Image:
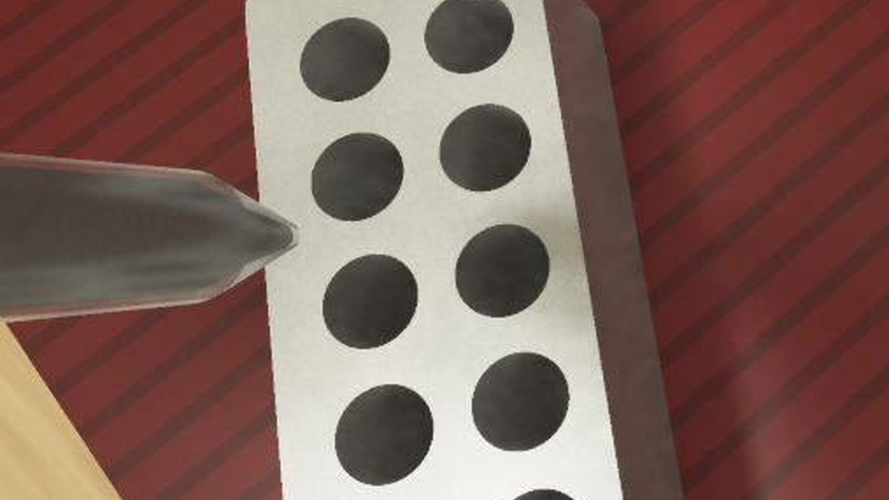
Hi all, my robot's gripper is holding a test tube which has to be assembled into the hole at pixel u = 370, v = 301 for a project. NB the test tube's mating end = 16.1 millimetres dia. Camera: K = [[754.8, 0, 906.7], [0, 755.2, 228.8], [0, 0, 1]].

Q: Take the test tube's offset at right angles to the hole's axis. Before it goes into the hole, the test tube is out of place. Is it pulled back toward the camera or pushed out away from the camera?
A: Pulled back
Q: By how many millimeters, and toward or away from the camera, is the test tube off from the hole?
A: 6.9 mm toward the camera.
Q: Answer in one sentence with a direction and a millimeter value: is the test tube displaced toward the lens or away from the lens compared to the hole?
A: It is displaced 6.9 mm toward the lens.
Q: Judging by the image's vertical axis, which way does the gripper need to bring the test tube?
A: Down
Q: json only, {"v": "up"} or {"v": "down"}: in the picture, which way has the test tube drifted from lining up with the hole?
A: {"v": "up"}
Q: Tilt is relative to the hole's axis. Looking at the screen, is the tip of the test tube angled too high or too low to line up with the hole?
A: Too high
